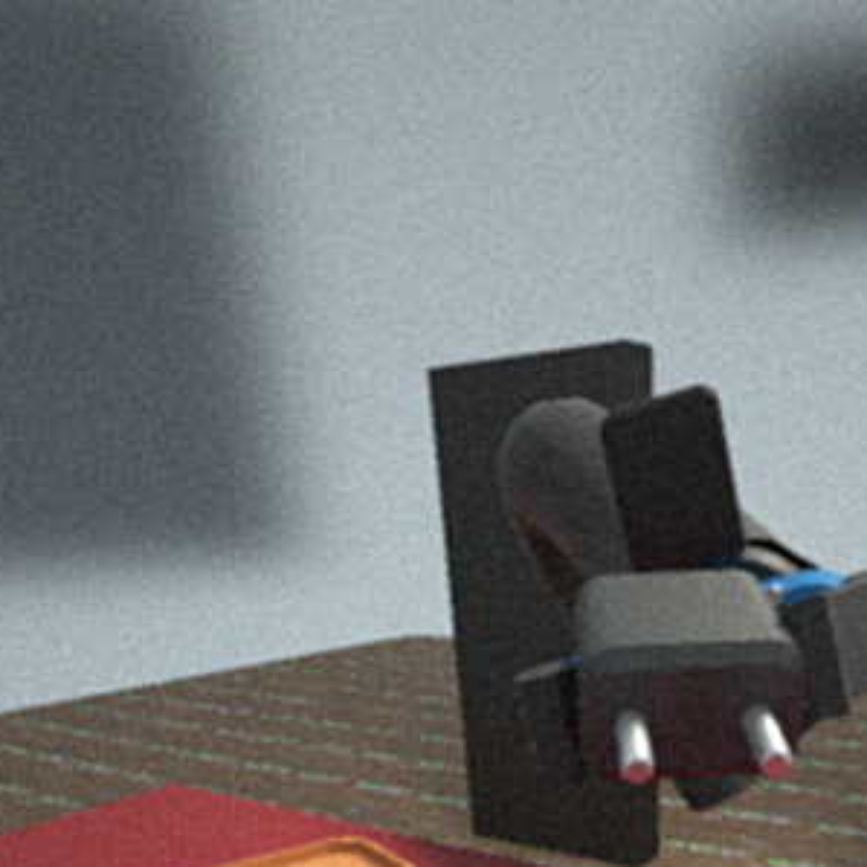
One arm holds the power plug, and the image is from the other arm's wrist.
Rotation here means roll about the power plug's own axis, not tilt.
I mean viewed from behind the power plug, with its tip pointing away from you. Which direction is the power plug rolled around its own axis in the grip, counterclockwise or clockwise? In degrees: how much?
17° counterclockwise
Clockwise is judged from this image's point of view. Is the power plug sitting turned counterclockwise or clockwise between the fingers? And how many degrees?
17° clockwise
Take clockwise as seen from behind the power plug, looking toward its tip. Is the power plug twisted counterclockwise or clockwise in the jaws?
Counterclockwise
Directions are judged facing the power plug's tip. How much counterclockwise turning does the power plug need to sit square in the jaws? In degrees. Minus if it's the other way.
17
